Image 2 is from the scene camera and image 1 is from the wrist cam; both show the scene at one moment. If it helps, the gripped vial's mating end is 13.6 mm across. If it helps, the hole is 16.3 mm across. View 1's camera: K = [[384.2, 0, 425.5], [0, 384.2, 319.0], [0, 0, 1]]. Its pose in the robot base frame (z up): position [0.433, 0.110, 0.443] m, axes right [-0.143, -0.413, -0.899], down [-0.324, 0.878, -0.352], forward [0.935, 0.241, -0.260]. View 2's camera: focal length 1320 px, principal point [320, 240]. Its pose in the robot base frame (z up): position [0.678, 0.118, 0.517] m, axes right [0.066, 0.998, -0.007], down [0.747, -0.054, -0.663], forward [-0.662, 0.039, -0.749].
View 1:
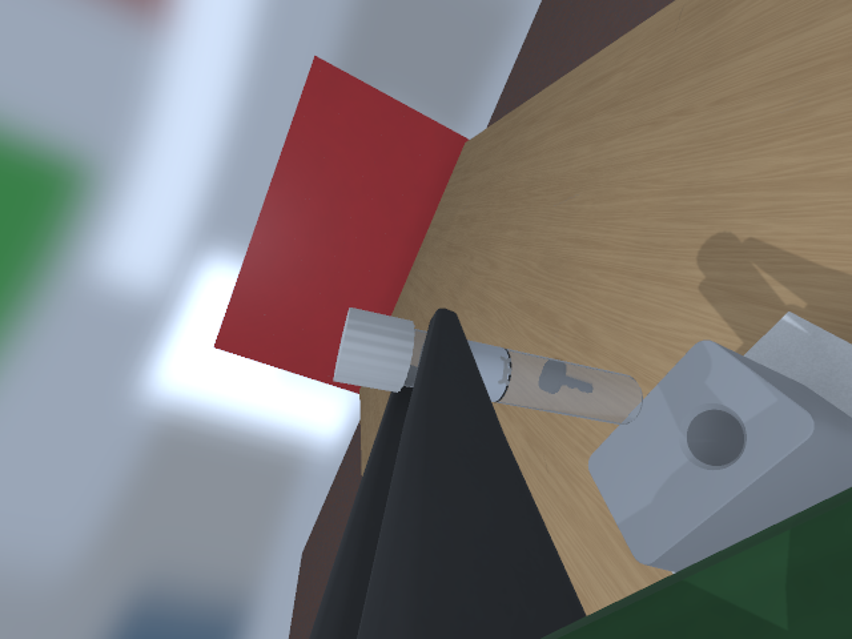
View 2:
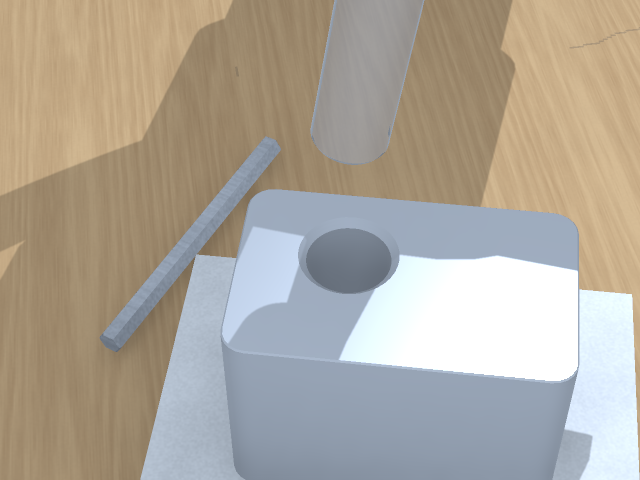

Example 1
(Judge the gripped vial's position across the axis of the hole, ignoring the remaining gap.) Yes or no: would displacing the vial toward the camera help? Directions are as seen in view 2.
No
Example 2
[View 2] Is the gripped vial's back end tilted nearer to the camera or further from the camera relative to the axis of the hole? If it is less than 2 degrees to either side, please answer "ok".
ok
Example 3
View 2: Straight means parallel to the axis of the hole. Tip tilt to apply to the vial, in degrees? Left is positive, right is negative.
-9°
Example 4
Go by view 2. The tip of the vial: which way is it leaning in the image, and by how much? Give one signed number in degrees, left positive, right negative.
9°
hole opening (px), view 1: [709, 435]
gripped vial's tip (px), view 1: [624, 399]
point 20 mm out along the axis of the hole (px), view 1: [658, 415]
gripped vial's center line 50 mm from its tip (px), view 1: [453, 365]
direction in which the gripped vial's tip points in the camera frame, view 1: [0.95, 0.21, 0.23]
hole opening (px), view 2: [348, 254]
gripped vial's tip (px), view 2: [349, 139]
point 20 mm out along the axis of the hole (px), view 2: [349, 181]
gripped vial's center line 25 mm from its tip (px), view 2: [374, 24]
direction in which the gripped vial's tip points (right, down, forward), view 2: [-0.14, 0.67, 0.73]
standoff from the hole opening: 0.0316 m
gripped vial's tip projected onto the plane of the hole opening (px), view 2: [347, 259]
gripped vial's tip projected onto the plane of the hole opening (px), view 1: [707, 431]
